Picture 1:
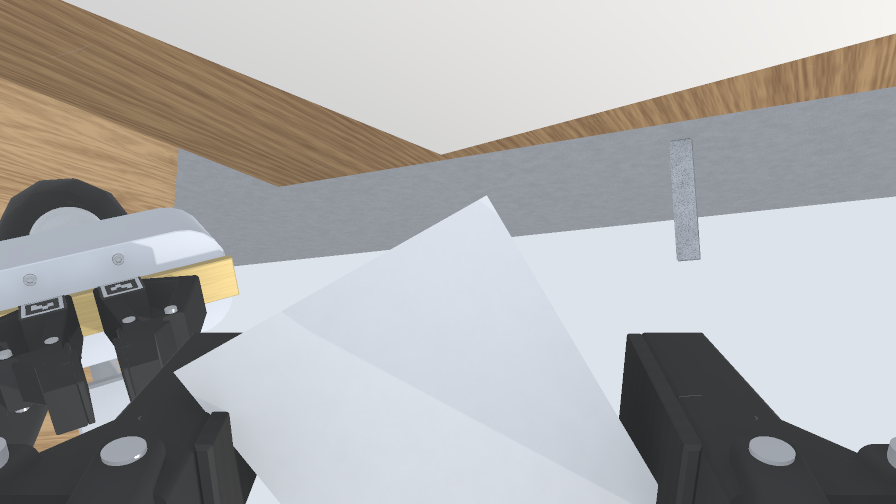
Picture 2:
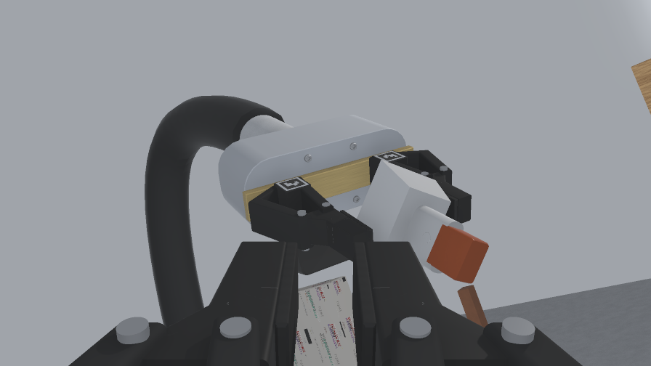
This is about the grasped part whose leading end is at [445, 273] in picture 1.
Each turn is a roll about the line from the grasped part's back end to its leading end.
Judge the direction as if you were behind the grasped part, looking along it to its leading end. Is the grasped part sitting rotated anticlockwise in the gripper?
yes
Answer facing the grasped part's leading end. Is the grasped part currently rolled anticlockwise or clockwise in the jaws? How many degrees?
clockwise, 31°
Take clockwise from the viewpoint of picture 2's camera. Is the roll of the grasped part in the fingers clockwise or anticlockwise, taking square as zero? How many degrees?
clockwise, 31°
